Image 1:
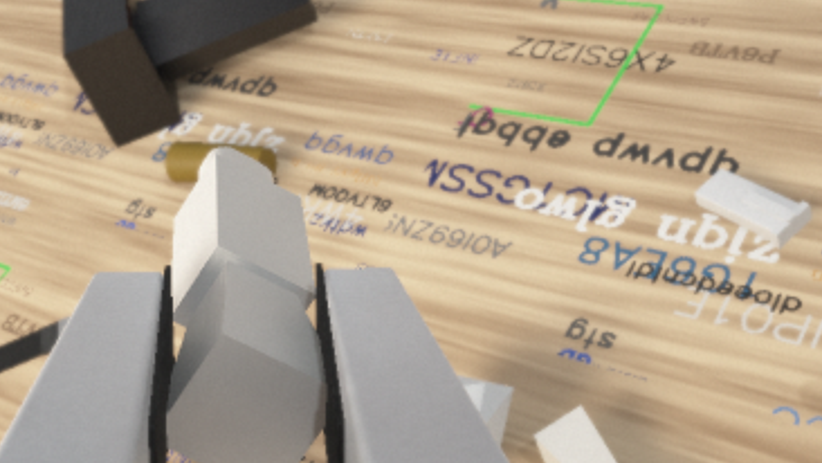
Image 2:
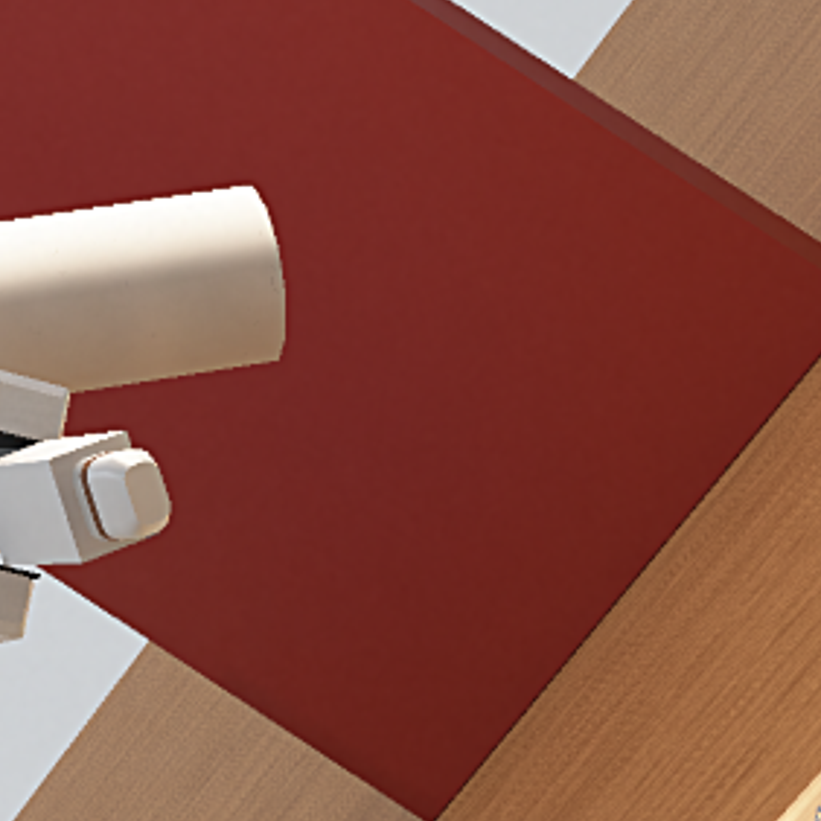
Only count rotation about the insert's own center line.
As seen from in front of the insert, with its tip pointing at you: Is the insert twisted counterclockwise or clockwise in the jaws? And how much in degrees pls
Counterclockwise, 31°
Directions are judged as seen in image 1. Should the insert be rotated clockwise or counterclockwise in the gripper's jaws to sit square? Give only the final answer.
Counterclockwise
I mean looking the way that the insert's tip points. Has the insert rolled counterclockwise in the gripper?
No
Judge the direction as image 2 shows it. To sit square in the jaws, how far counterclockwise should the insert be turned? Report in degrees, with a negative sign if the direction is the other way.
-31
